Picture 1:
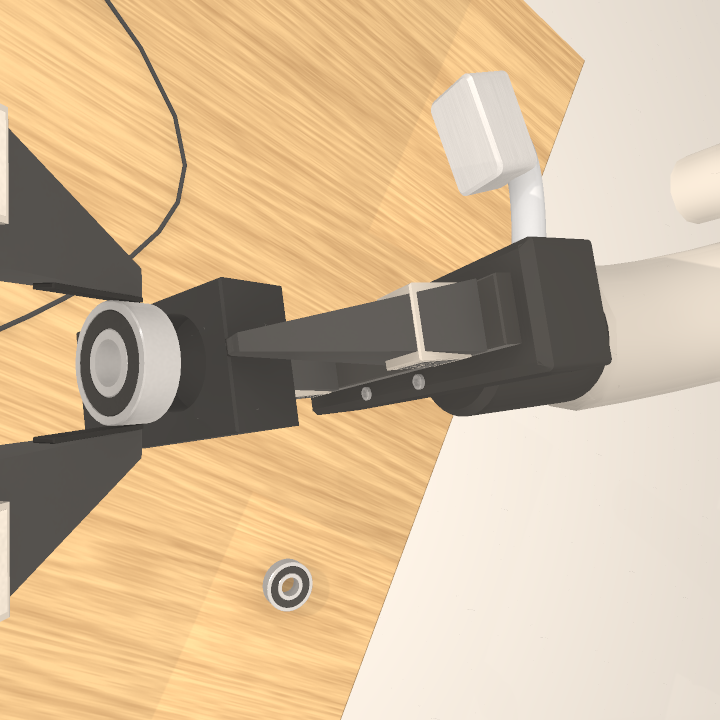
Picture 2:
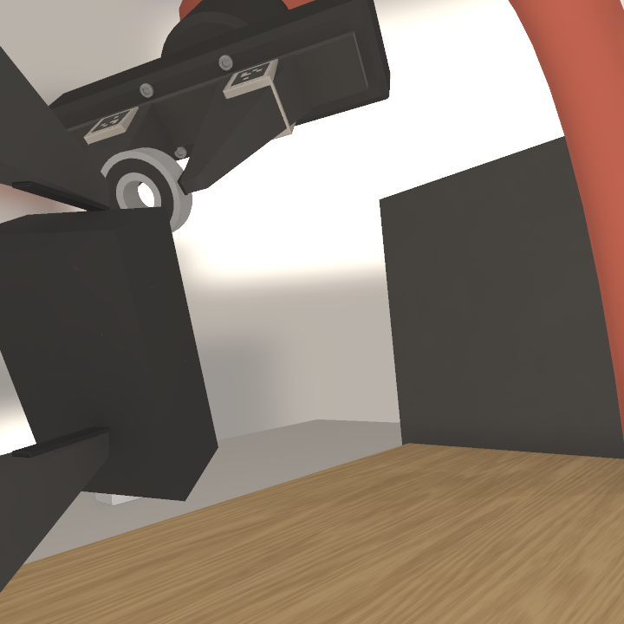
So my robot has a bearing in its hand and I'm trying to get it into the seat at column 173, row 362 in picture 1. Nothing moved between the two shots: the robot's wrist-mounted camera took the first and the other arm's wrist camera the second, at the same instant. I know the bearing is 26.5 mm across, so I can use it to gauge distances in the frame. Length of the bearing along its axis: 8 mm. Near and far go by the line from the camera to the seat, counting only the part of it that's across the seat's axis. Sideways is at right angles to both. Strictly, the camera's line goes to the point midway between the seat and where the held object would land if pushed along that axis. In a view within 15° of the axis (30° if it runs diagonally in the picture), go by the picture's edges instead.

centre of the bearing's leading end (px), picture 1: [143, 363]
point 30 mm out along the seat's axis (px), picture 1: [64, 362]
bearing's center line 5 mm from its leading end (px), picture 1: [122, 363]
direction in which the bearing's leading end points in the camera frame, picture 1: [0.59, 0.00, 0.81]
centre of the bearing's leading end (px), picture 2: [138, 198]
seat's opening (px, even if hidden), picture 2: [123, 292]
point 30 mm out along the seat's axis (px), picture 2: [175, 258]
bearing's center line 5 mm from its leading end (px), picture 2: [147, 194]
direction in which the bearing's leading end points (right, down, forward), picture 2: [-0.23, 0.41, -0.88]
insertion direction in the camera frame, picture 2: [-0.22, 0.41, -0.88]
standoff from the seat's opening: 23.3 mm
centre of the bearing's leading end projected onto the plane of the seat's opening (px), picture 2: [90, 216]
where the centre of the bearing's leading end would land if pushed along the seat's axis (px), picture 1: [225, 363]
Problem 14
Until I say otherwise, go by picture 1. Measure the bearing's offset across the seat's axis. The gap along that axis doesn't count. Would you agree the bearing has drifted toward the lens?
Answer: Yes
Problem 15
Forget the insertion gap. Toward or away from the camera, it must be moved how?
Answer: Away from the camera
